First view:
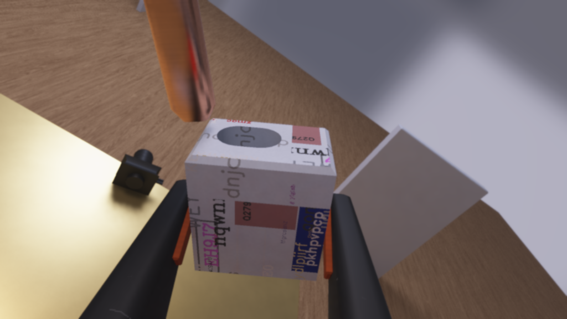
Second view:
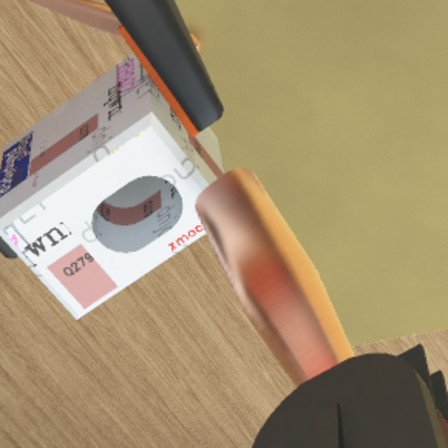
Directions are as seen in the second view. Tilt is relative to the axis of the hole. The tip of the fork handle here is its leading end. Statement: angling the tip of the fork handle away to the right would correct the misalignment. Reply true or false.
true
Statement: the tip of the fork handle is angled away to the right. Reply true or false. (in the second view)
false
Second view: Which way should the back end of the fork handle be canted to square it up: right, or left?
It should be canted left.
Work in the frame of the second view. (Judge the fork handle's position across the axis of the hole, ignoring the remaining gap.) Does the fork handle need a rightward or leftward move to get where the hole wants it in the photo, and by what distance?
Leftward, 16.0 mm
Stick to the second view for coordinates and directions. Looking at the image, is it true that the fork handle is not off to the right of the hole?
No
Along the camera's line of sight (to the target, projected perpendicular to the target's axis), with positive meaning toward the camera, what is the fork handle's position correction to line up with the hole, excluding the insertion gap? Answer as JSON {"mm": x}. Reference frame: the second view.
{"mm": -4.1}
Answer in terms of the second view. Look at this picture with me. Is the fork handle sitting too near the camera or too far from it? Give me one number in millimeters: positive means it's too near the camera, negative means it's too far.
+4.1 mm
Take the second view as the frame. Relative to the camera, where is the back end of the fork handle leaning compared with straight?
Toward the camera
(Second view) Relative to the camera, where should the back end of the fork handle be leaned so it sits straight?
Away from the camera
